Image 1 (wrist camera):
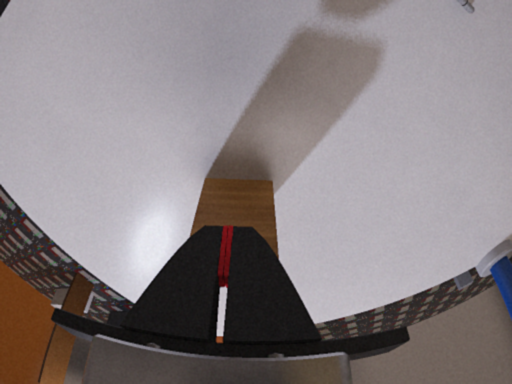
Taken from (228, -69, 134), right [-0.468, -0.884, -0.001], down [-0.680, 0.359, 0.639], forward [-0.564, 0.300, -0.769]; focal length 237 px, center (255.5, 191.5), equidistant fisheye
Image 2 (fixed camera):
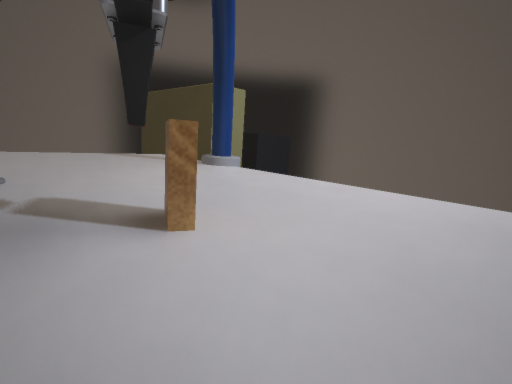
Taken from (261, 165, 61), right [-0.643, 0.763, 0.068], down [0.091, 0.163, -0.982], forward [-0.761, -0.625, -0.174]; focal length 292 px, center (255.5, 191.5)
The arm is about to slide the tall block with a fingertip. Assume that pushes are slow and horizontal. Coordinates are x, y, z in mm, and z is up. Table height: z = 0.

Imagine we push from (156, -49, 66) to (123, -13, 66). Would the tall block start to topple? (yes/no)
yes
